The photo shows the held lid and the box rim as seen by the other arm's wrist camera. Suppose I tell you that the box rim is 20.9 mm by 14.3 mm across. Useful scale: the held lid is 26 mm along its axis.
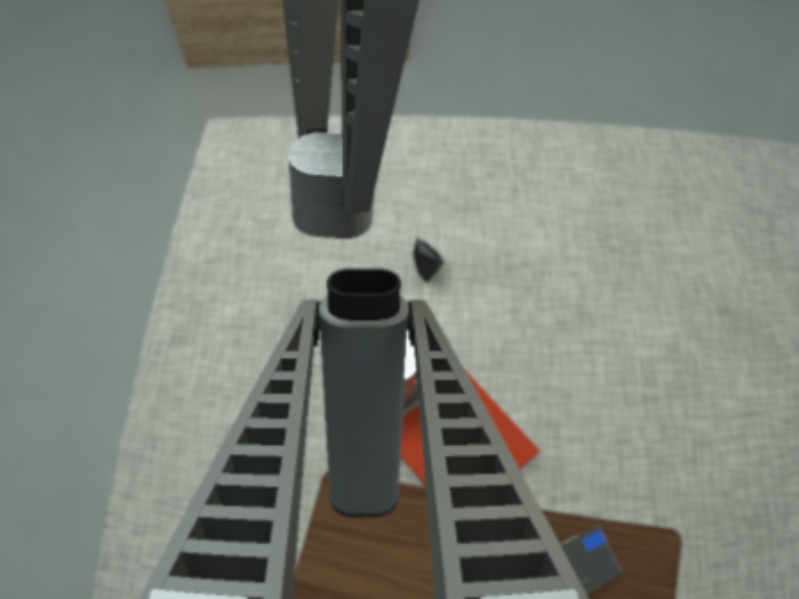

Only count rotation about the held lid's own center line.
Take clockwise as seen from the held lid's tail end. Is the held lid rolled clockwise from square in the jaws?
Yes
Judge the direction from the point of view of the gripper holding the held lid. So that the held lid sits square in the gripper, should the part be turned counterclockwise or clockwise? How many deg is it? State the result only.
31.2° counterclockwise
